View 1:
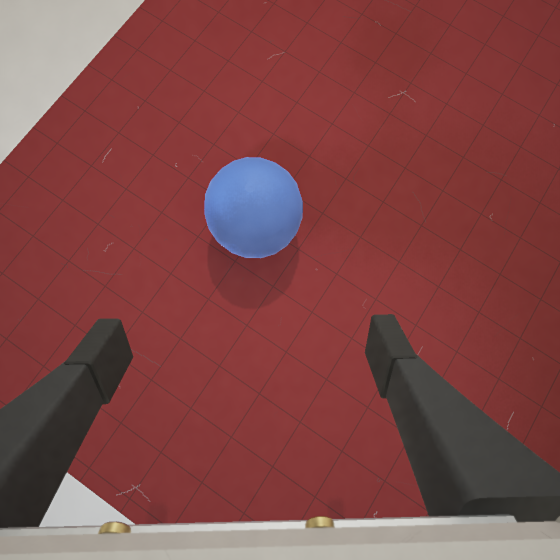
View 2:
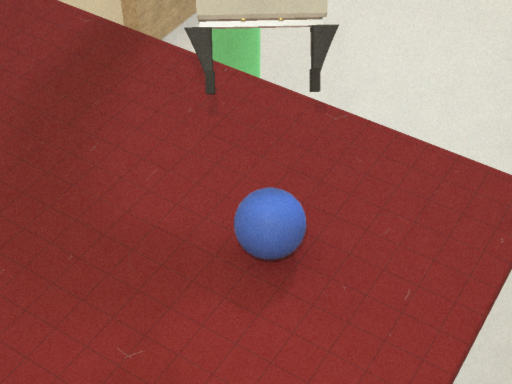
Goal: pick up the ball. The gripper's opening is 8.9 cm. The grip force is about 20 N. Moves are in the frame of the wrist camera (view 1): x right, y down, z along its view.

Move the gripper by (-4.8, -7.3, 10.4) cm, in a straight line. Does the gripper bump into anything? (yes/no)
yes

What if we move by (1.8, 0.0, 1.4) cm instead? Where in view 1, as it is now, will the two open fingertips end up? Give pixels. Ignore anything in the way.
(188, 332) and (401, 328)

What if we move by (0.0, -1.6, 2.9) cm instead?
(158, 291) and (350, 289)
